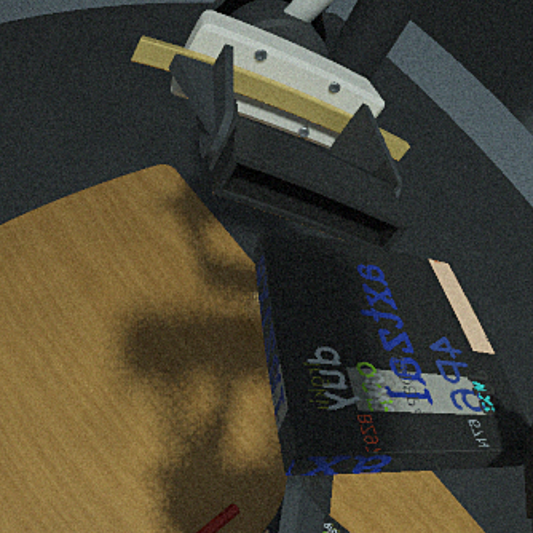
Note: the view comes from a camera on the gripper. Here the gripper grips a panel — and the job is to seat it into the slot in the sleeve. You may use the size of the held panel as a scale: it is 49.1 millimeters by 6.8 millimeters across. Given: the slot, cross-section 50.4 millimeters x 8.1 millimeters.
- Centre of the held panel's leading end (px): (357, 255)
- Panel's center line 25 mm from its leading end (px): (382, 328)
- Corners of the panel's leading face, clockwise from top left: (261, 226), (447, 263), (435, 282), (253, 250)
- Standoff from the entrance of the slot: 21.7 mm
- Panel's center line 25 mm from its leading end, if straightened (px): (379, 330)
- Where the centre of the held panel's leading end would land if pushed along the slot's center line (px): (343, 206)

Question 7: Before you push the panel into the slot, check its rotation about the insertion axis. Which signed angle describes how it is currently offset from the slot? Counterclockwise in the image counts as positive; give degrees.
+11°

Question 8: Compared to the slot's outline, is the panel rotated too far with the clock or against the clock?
against

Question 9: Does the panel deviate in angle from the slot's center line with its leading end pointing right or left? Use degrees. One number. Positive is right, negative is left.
-2

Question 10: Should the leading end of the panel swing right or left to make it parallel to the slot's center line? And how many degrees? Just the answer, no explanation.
Right, 2 degrees

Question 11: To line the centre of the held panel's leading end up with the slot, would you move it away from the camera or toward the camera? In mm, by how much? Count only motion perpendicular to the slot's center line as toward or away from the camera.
Toward, 1.4 mm

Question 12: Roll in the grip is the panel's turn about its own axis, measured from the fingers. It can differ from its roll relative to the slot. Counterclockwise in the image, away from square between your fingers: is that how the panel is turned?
No

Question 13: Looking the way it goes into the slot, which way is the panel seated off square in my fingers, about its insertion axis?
Clockwise
